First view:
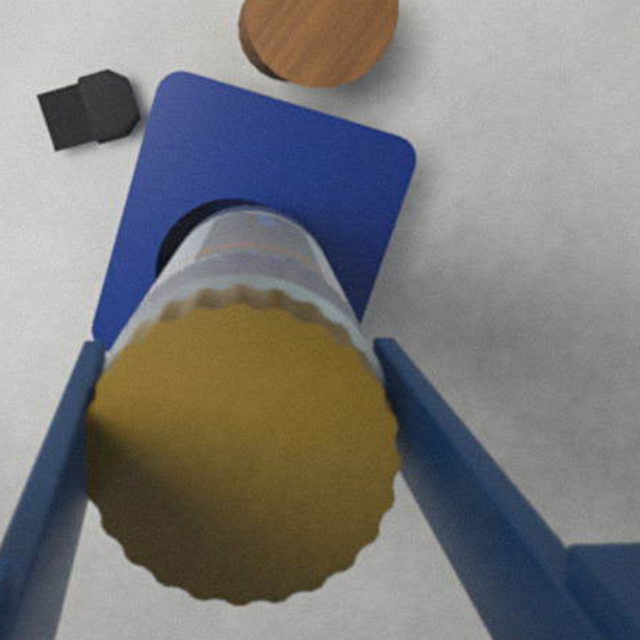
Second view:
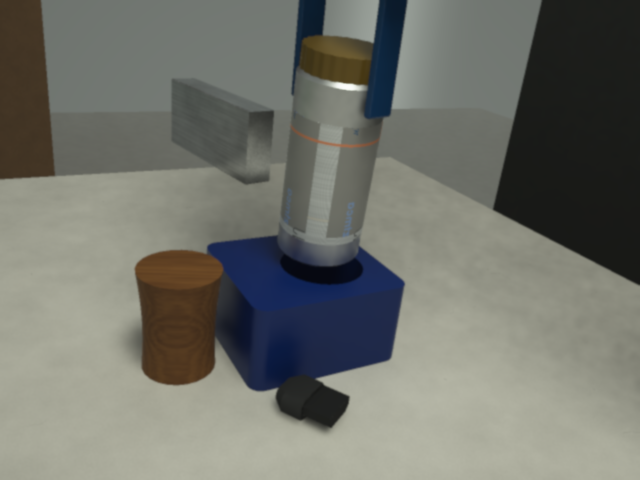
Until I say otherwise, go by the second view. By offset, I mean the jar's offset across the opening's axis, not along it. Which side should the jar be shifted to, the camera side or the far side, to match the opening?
The camera side, 3.4 mm.
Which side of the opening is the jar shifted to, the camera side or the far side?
The far side, 3.4 mm.
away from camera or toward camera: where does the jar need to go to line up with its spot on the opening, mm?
toward camera, 3.4 mm
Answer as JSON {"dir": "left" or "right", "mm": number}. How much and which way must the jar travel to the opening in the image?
{"dir": "right", "mm": 3.7}
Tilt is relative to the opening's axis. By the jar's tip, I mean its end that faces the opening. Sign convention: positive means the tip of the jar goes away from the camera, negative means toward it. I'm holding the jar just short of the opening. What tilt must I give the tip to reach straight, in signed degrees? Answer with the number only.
-7
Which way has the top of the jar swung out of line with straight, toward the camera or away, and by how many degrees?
Toward the camera, 7°
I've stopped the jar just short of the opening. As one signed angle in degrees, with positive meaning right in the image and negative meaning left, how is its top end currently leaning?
2°
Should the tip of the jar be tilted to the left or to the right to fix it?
The tip should be tilted to the right.
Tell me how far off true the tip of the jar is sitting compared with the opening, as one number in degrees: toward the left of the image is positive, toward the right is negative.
2°
